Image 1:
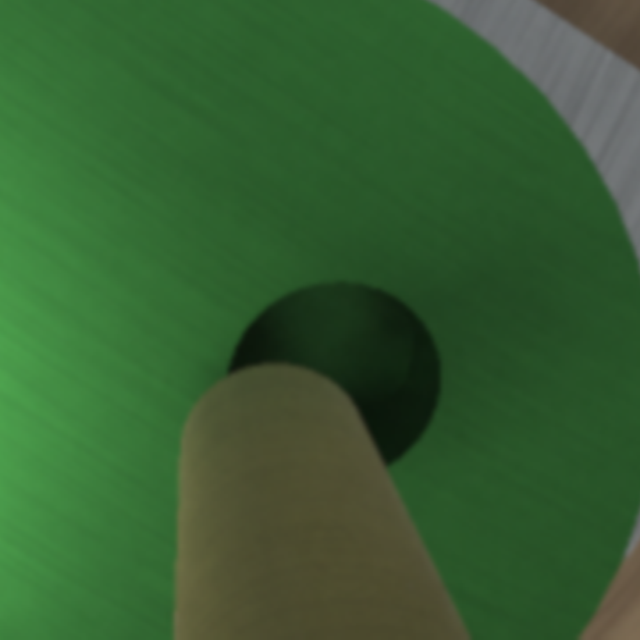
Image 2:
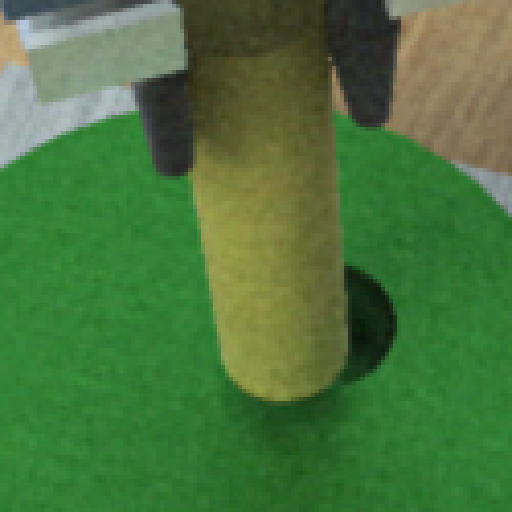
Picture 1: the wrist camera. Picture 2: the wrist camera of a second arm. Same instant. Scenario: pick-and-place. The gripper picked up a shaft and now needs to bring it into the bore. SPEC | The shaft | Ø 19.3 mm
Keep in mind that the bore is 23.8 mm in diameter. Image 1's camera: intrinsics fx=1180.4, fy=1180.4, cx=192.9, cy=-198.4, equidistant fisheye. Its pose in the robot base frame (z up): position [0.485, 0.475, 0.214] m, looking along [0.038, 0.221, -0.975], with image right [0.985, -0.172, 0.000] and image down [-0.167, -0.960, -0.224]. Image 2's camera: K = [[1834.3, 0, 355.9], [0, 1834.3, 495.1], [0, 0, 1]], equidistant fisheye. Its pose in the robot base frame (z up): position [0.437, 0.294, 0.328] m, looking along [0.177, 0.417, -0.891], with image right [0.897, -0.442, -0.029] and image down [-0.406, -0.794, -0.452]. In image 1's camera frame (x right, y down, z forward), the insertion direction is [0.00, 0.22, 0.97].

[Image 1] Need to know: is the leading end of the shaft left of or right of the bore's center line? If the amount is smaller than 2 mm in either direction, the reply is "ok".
left
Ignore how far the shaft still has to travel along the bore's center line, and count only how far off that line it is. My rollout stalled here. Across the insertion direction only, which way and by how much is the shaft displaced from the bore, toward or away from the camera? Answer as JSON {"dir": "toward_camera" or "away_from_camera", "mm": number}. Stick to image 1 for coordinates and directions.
{"dir": "away_from_camera", "mm": 3}
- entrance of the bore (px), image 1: [335, 384]
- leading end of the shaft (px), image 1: [273, 449]
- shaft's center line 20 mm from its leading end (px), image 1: [287, 516]
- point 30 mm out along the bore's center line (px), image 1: [375, 472]
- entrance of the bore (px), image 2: [321, 324]
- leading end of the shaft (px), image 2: [284, 345]
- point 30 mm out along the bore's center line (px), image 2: [311, 212]
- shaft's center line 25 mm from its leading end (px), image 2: [273, 252]
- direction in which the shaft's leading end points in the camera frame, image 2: [0.03, 0.45, 0.89]
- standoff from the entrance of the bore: 6 mm
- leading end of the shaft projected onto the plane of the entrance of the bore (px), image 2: [287, 365]
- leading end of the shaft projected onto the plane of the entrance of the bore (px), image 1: [269, 433]
